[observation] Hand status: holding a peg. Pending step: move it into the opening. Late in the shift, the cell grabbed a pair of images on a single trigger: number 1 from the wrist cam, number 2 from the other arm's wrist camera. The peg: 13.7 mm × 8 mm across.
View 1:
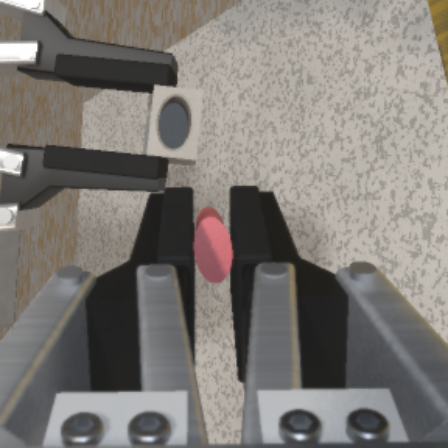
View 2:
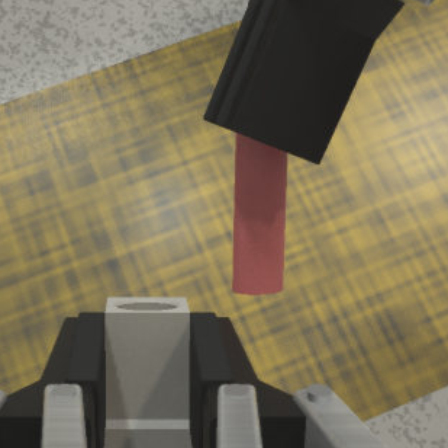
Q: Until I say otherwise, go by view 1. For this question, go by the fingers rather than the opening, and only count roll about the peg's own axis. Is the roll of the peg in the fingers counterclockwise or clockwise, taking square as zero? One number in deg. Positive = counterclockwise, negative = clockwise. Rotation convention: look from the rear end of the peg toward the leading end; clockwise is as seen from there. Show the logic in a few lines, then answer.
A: Across its leading end, its midline runs from (195, 233) to (224, 230)
Square in the fingers, that would run from (195, 231) to (224, 231)
So it's rolled about 5° counterclockwise
=> 5
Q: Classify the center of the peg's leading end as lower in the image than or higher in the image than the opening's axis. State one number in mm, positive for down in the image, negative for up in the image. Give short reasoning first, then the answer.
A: Leading end at (210, 231), opening at (175, 122)
Gap along the axis ≈ 0.4 mm
Pushed straight in, it lands at (210, 231)
Its miss has a component of 109.2 px down in the image
Scale that way ≈ 3.63 px/mm
Offset = 109.2 / 3.63 = 30.1 mm
=> 30.1
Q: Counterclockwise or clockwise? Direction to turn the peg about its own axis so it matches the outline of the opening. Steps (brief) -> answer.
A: Across its leading end, its midline runs from (195, 233) to (224, 230)
Matched to the opening, that would run from (195, 230) to (224, 233)
So it's rolled about 12° counterclockwise
=> clockwise
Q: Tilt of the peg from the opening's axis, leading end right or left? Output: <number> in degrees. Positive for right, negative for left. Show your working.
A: Leading end at (210, 231)
50 mm back along its center line: (212, 249)
If it were straight, that would be at (228, 251)
The difference has a component of 15.2 px left
At about 4.71 px/mm, that's 15.2 / 4.71 = 3.2 mm
Its rear end leans asin(3.2 / 50) = 4° that way, so its leading end points right
=> 4
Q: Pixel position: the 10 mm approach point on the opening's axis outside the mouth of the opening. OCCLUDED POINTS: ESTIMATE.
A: (176, 120)
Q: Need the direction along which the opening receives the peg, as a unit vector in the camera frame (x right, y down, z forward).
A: [-0.05, 0.12, 0.99]
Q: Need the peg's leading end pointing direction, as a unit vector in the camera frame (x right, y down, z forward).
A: [0.01, 0.13, 0.99]
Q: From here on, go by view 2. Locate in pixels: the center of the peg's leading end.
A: (257, 289)
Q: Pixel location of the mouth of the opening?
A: (147, 304)
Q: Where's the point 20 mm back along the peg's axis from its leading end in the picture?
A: (259, 214)
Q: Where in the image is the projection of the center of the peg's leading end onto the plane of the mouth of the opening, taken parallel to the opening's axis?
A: (257, 291)
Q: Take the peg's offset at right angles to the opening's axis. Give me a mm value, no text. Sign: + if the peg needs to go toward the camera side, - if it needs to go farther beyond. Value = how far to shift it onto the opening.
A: 15.4
